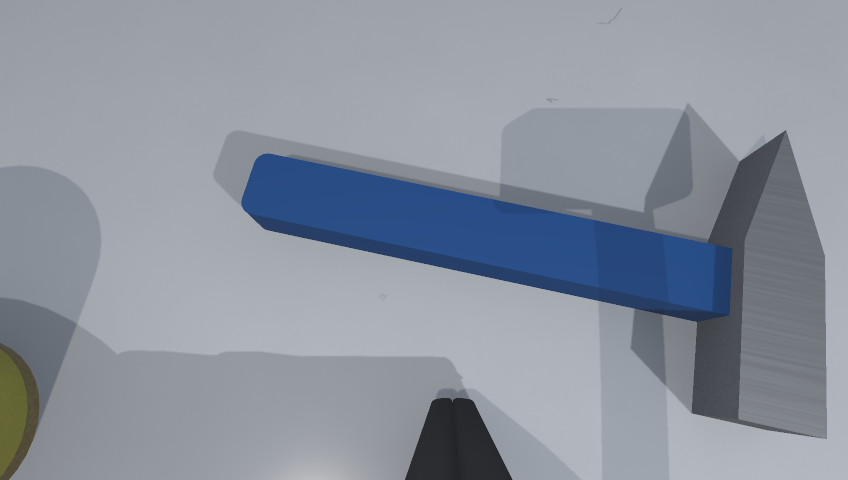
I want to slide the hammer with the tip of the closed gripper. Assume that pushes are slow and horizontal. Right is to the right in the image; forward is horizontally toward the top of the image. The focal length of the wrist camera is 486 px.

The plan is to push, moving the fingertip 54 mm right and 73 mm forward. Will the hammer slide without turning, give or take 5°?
No

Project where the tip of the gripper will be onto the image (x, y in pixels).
[603, 186]

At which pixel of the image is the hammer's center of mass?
[728, 295]

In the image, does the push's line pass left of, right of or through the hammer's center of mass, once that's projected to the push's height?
Left of it
